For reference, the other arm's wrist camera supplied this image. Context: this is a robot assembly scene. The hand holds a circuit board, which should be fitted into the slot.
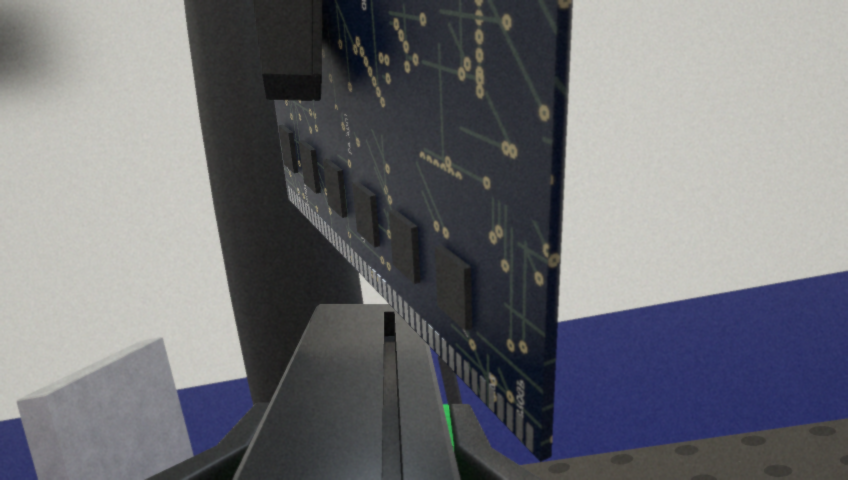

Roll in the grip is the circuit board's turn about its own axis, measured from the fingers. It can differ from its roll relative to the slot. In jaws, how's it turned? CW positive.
-18°
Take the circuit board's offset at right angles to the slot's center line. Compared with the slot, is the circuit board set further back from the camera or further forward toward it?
Further back
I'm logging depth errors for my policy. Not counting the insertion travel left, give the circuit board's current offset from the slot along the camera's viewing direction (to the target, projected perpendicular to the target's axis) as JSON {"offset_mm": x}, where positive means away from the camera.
{"offset_mm": 8}
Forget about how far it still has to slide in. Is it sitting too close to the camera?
No
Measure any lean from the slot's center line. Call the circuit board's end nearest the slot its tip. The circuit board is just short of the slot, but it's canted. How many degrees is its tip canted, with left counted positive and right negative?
-4°
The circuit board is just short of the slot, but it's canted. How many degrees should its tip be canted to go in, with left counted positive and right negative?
+4°
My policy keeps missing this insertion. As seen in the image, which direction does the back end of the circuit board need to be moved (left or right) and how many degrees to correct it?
Right, 4 degrees
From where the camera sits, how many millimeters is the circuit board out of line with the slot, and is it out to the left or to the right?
3 mm, to the left
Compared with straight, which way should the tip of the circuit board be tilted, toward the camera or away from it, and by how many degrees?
Toward the camera, 18°
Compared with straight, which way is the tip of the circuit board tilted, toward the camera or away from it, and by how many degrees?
Away from the camera, 18°
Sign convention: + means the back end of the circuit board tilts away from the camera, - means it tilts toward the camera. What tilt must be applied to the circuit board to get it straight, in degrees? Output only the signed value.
+18
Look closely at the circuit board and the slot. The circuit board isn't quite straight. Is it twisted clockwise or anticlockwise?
anticlockwise
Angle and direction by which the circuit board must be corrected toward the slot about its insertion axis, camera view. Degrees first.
24° clockwise
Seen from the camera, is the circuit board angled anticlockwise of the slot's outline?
Yes
